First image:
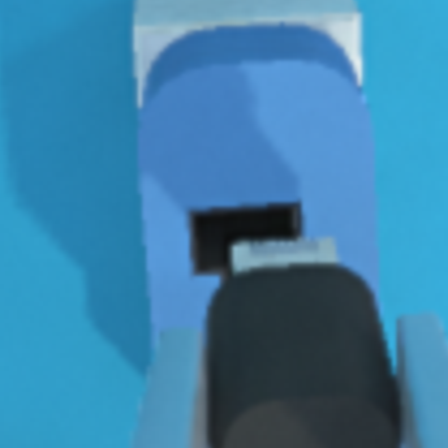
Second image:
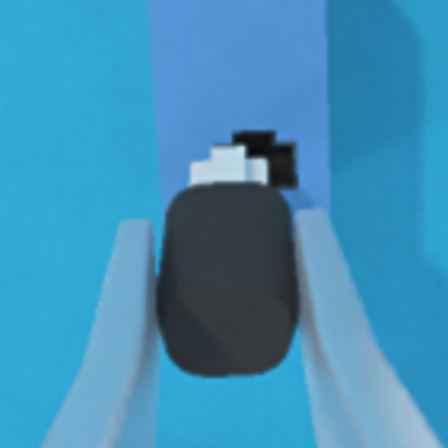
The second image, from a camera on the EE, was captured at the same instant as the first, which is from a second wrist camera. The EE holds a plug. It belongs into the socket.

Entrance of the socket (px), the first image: (246, 239)
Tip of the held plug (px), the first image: (284, 266)
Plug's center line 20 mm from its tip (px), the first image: (294, 346)
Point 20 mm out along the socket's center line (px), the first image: (252, 312)
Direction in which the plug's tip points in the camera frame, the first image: [-0.08, -0.26, 0.96]
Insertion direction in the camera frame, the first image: [-0.08, -0.26, 0.96]
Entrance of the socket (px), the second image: (255, 167)
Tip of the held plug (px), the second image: (229, 178)
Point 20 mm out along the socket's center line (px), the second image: (257, 227)
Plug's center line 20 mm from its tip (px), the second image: (228, 242)
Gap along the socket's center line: 6.1 mm
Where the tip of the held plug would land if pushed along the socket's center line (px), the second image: (230, 161)
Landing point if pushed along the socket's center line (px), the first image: (281, 245)
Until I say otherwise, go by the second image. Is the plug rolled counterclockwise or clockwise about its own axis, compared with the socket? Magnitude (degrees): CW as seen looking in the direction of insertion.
0.0°
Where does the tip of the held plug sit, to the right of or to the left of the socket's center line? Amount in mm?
Left, 4.1 mm
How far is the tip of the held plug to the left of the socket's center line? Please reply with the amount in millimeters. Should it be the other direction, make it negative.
4.1
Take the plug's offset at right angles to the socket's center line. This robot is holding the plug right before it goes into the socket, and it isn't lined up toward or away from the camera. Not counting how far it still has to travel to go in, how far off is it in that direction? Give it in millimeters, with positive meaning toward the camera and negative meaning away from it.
+1.0 mm
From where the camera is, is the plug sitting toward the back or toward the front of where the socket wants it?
front
